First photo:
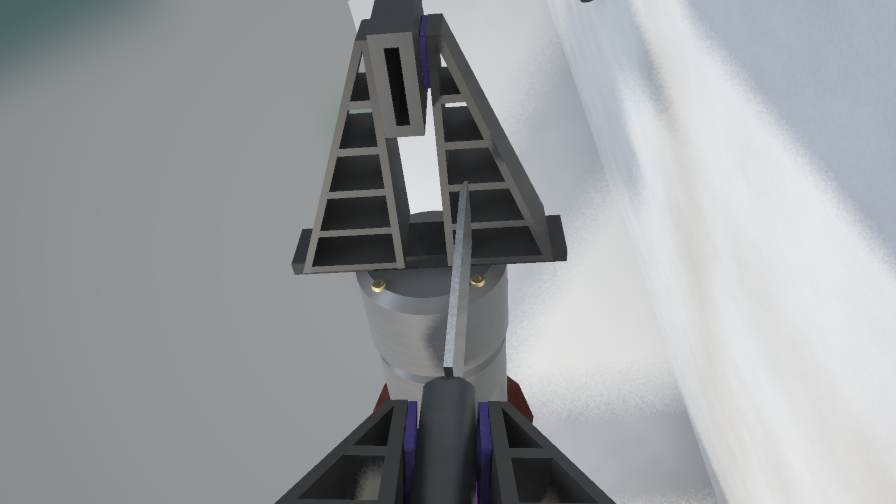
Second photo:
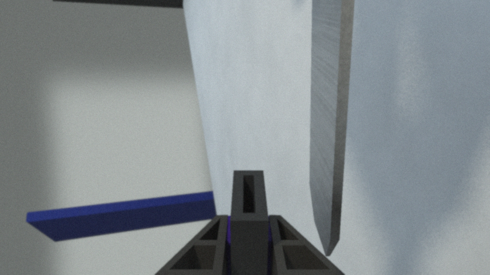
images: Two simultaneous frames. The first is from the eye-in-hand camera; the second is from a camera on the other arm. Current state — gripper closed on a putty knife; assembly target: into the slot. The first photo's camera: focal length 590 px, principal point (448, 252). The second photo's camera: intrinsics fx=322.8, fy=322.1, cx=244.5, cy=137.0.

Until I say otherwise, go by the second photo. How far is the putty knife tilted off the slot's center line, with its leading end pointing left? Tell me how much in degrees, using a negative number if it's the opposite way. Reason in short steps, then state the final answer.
Leading end at (321, 237)
30 mm back along its center line: (325, 111)
If it were straight, that would be at (336, 111)
The difference has a component of 10.7 px left
At about 5.42 px/mm, that's 10.7 / 5.42 = 2.0 mm
Its back end leans asin(2.0 / 30) = 4° that way, so its leading end points right
Answer: -4

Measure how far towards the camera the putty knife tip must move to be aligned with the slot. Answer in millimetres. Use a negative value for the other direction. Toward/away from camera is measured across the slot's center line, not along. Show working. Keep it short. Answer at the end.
The second photo: leading end at (321, 237), slot at (248, 192)
The first photo: leading end at (467, 197), slot at (397, 88)
Let g be the gap along the axis, d the offset away from the second photo's camera, and s the offset to the right in the second photo
s ≈ 19.7 mm
In the second photo it looks -10.0 mm out along the axis: 0.84 g + 0.54 d - 0.06 s = -10.0
In the first photo it looks 26.0 mm out along the axis: 0.5 g - 0.86 d - 0.12 s = 26.0
Solving: g = 7.8 mm, d = -28.5 mm
Answer: -28.5

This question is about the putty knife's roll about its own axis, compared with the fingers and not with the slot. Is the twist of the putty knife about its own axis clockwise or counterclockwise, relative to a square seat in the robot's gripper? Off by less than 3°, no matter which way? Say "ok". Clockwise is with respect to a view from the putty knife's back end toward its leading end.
Counterclockwise

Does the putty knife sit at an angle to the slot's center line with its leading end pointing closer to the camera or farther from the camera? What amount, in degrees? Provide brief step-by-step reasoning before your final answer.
Leading end at (321, 237)
30 mm back along its center line: (325, 111)
If it were straight, that would be at (336, 111)
The difference has a component of 0.5 px closer to the camera
At about 1.79 px/mm, that's 0.5 / 1.79 = 0.3 mm
Its back end leans asin(0.3 / 30) = 1° that way, so its leading end points farther from the camera
Answer: 1° farther

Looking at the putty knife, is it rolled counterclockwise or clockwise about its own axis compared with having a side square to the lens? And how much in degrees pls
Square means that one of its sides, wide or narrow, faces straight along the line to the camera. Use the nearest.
14° counterclockwise

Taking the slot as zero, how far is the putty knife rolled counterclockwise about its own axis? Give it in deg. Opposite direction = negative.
1

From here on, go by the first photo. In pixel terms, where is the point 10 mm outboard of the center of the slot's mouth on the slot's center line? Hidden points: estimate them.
(394, 109)

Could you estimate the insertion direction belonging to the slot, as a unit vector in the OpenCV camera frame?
[0.01, -0.71, 0.71]

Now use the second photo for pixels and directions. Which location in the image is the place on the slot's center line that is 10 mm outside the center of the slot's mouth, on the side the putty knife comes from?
(249, 164)

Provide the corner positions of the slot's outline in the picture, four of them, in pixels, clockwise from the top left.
(243, 175), (253, 175), (255, 213), (242, 213)

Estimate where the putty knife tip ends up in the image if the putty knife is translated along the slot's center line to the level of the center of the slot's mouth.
(318, 263)

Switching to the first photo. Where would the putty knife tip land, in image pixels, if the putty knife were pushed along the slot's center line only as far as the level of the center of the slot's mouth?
(467, 180)
